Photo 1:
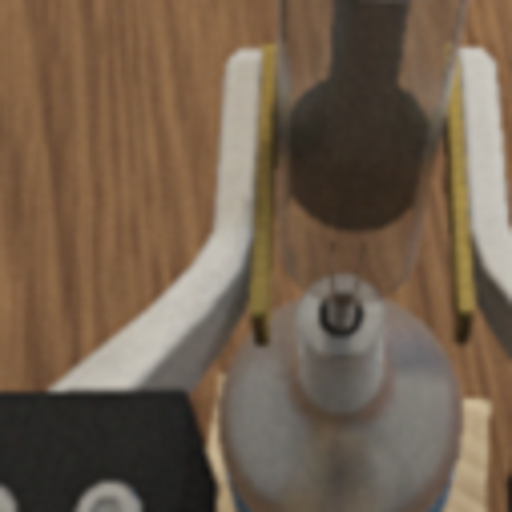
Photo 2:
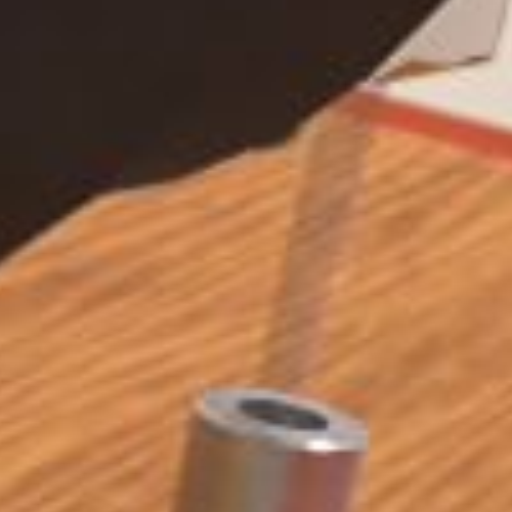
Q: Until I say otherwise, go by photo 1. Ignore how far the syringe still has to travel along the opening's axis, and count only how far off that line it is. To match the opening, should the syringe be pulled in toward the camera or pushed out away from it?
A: Pushed out

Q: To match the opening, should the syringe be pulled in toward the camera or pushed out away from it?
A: Pushed out

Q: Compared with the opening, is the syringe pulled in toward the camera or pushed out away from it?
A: Pulled in

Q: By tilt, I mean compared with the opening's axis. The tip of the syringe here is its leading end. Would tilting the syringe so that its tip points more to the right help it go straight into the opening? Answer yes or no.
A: yes

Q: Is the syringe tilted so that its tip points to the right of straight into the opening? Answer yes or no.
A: no
